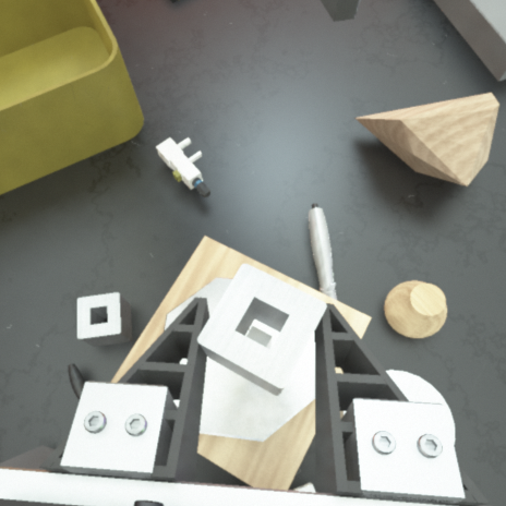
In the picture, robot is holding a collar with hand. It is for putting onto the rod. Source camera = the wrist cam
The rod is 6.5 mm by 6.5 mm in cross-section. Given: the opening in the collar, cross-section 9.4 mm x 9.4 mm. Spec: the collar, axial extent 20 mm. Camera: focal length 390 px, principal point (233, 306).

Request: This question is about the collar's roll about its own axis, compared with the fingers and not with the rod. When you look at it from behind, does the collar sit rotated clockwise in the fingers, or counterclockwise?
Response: clockwise
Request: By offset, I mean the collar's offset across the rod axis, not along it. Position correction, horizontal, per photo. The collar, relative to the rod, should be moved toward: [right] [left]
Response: Left
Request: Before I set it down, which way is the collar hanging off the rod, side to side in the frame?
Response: Right
